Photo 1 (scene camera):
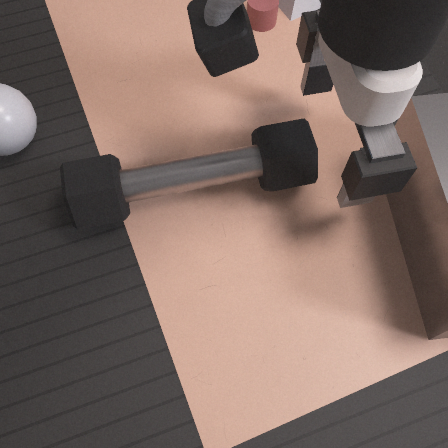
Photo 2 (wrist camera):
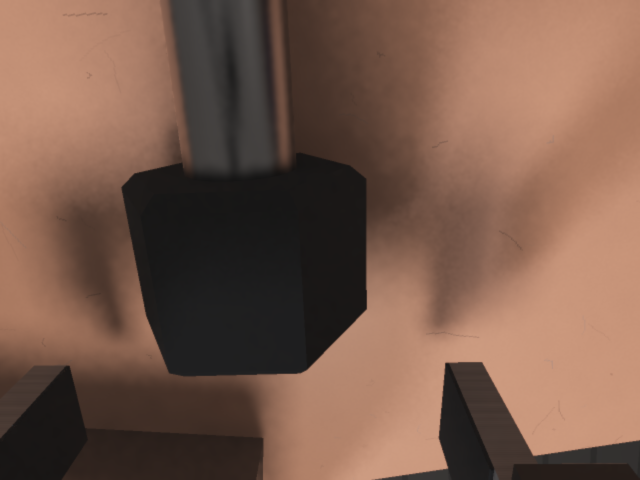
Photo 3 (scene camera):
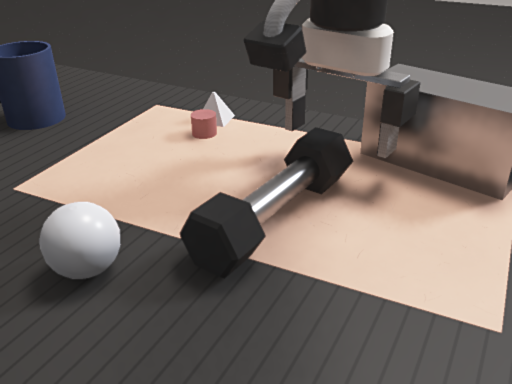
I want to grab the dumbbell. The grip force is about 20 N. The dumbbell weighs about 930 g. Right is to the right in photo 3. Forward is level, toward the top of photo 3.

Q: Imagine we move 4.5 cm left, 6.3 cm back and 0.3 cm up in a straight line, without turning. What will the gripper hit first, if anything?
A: Nothing
